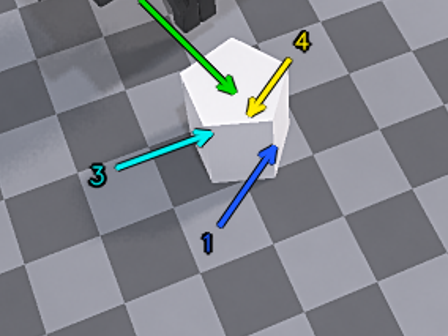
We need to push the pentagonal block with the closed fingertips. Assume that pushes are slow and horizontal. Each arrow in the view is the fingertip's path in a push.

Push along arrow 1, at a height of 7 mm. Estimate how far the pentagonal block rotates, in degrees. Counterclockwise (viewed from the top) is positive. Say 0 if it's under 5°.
35

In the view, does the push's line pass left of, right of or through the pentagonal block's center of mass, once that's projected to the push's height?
Right of it

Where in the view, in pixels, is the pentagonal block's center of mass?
[238, 114]

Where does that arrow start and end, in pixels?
From [220, 225] to [273, 148]
